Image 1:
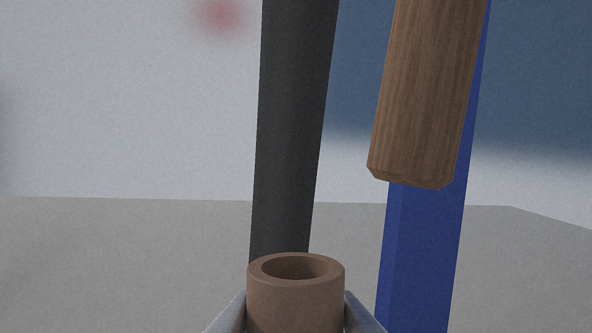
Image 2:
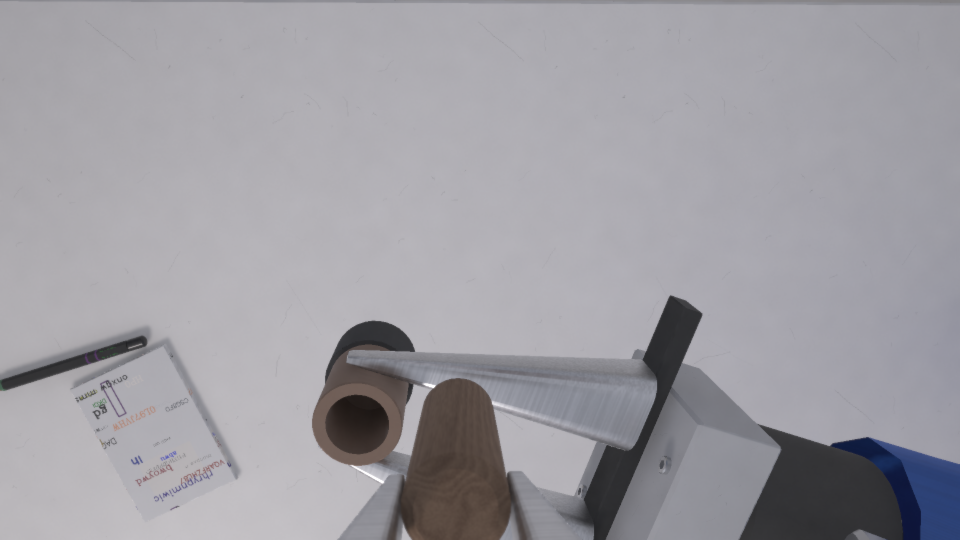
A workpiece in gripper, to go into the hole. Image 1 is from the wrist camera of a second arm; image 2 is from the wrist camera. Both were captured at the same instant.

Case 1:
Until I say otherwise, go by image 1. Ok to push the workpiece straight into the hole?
Not yet. Swing the workpiece's tail end 9 degrees left and 5 degrees closer to the camera, pivoting on its tip. Shift the workpiece 23.6 mm left and 18.2 mm farther from the camera. Then slide it straight in.
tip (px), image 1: (406, 183)
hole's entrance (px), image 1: (295, 267)
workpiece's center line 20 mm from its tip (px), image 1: (425, 82)
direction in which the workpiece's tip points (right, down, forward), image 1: [-0.17, 0.98, 0.07]
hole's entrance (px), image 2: (357, 424)
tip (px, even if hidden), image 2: (457, 412)
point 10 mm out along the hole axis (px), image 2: (352, 440)
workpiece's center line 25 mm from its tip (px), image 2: (457, 438)
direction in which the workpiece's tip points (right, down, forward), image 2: [-0.02, -0.04, 1.00]
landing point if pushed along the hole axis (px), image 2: (456, 376)
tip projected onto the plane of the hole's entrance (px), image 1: (401, 302)

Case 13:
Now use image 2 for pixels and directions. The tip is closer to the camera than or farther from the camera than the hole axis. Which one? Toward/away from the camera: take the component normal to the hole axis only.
closer
